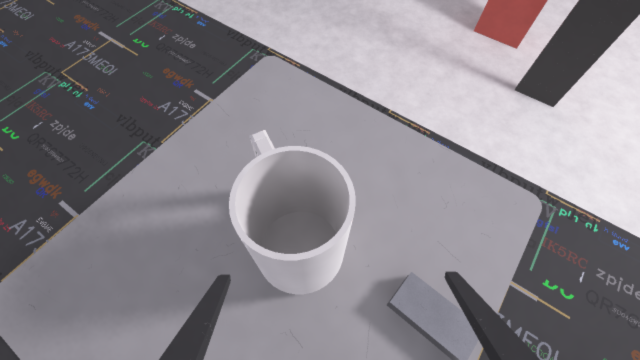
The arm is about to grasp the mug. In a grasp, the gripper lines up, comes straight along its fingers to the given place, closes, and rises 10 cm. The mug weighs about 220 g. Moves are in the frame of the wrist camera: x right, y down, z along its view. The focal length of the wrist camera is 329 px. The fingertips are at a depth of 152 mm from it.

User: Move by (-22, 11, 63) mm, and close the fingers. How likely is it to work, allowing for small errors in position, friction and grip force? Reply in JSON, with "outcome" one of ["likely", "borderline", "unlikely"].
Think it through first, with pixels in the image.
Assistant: Open fingertips: (222, 266) and (374, 264)
Their height above the table: 60 mm
Way in: clear.
The fingers overlap it by 11 mm from their tips.
They meet a corner or a slope.
That's too steep for friction to hold.
Answer: {"outcome": "unlikely"}

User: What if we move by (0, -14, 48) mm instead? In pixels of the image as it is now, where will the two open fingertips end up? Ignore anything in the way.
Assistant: (251, 231) and (415, 229)

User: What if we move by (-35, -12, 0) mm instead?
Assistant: (154, 251) and (370, 248)

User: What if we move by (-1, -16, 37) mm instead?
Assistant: (247, 230) and (419, 228)
